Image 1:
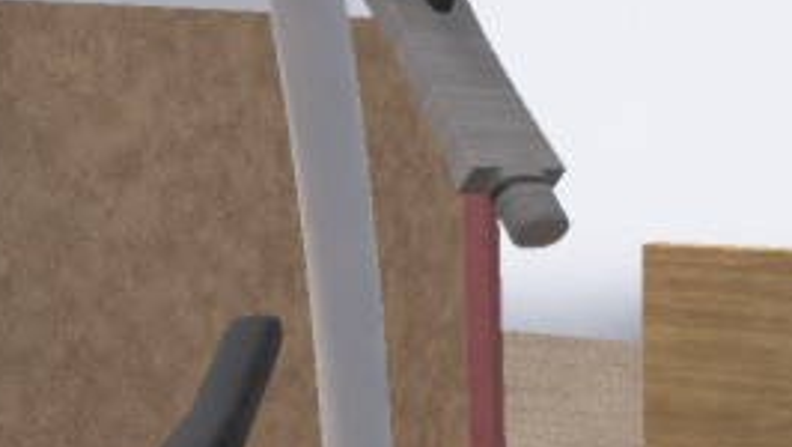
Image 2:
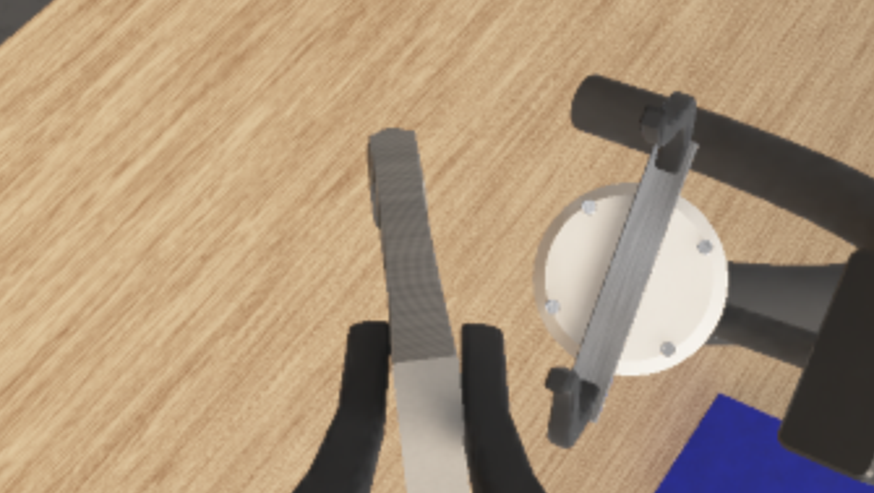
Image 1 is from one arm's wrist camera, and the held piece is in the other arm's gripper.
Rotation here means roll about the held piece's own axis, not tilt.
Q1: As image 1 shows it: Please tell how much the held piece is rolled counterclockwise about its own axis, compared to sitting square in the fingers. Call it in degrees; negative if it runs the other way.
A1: -6
